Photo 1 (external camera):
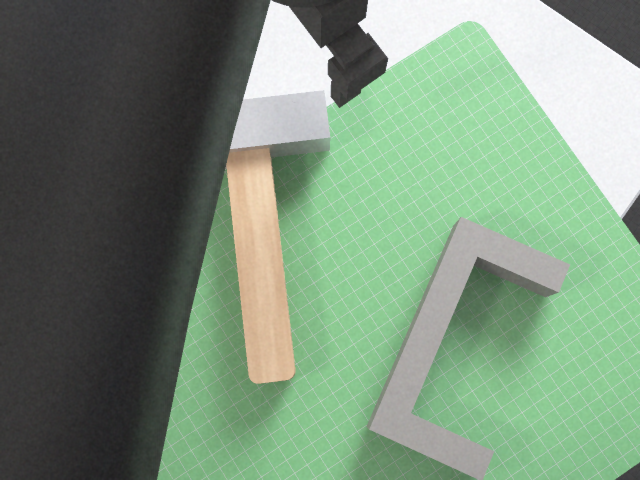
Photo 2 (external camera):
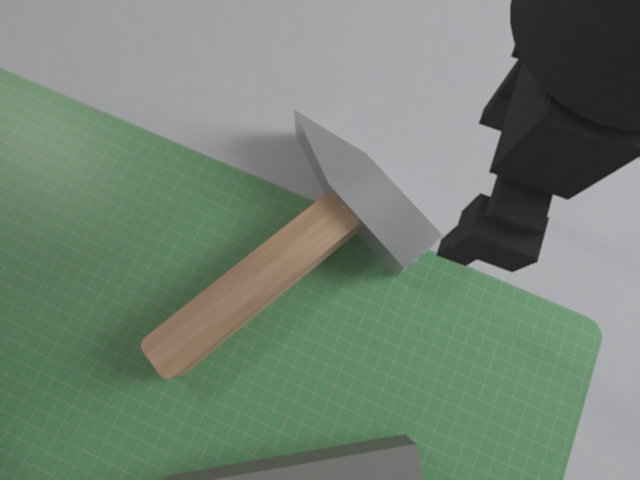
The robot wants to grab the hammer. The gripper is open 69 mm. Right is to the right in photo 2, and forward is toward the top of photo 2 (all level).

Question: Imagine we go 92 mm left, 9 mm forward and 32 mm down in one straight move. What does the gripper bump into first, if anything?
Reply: Nothing
